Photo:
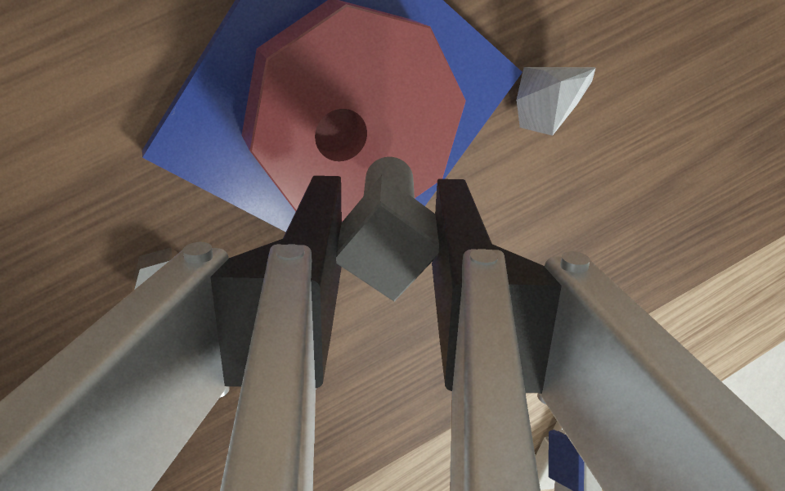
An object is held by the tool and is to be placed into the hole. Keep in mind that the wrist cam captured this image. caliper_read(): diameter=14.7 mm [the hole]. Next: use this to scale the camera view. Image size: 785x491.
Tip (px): x=389, y=179
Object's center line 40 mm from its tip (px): x=387, y=251
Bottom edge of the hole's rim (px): x=342, y=161
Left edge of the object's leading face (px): x=365, y=179
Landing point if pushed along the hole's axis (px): x=375, y=165
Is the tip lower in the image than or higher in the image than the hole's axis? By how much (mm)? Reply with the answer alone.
Lower, 10 mm
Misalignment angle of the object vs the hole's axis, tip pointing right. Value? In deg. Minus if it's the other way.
21
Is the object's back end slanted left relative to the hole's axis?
Yes
